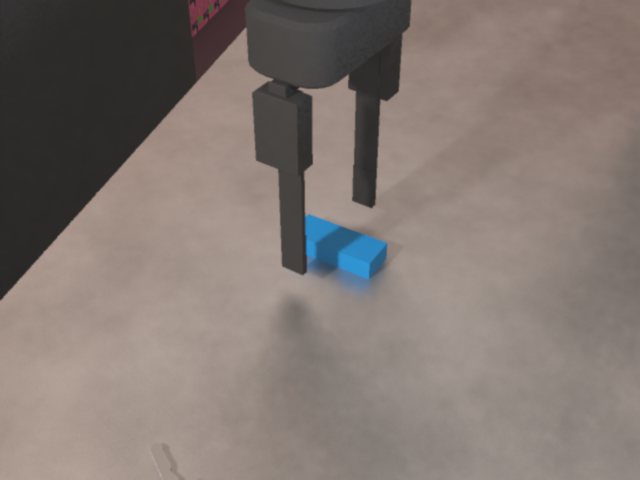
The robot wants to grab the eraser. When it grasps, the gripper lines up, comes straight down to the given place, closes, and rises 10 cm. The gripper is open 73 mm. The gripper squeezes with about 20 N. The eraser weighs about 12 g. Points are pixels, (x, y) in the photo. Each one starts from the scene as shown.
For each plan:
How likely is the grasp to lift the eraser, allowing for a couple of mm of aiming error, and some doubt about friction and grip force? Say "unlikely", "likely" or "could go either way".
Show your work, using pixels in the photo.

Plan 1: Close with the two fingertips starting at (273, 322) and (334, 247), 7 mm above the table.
Way in: a finger hits the eraser at (324, 237).
Answer: unlikely

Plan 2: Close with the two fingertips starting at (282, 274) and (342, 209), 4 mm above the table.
Way in: clear.
The fingers overlap it by 8 mm from their tips.
Width at the pads: 21 mm
Once gripped, the pads press on it head-on.
Weight: about 12 g
Center of mass: (337, 245), 16 mm horizontally from the middle of where it's gripped
The pads can hold that.
Answer: likely

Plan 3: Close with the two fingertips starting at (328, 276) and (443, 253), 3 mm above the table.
Way in: clear.
The fingers overlap it by 9 mm from their tips.
They only catch its edge, so the first finger pushes it aside.
Answer: unlikely

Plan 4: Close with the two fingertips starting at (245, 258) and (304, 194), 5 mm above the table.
Way in: clear.
Between the pads: nothing. They close 8 mm to the side of it.
Answer: unlikely

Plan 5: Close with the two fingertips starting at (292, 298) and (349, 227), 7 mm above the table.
Way in: clear.
The fingers overlap it by 5 mm from their tips.
Width at the pads: 22 mm
Once gripped, the pads press on it head-on.
Weight: about 12 g
Center of mass: (337, 245), 1 mm horizontally from the middle of where it's gripped
The pads can hold that.
Answer: likely

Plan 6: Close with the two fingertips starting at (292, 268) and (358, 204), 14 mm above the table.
Way in: clear.
Between the pads: nothing. They close 2 mm short of it.
Answer: unlikely

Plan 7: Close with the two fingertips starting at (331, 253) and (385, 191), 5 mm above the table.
Way in: a finger hits the eraser at (341, 248).
Answer: unlikely
